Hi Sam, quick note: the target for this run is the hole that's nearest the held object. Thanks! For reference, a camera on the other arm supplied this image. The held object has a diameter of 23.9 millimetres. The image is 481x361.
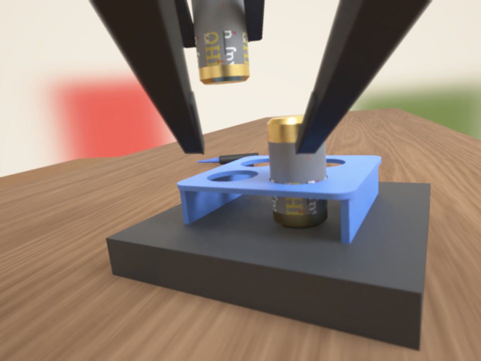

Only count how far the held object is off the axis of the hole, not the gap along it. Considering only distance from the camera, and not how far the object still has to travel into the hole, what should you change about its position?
Move it closer to the camera
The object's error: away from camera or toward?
Away from the camera.
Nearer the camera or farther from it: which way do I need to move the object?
Nearer the camera.
